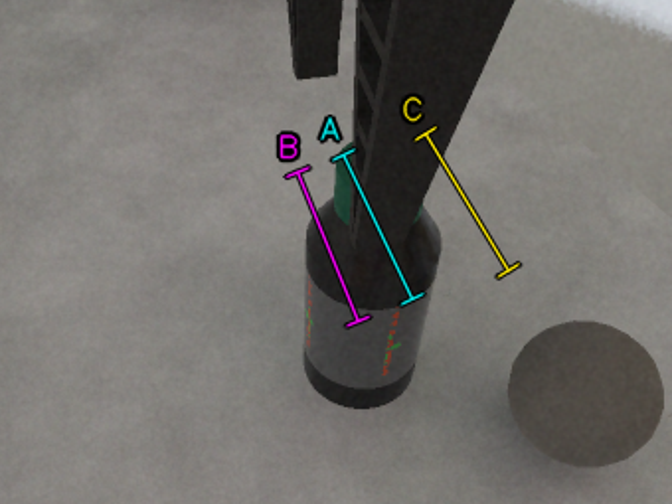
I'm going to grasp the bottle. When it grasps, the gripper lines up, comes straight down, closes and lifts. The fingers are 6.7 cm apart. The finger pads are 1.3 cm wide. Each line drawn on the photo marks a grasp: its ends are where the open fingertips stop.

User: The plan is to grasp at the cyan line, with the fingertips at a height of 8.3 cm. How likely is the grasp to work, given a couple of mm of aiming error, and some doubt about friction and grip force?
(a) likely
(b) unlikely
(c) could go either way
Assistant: a
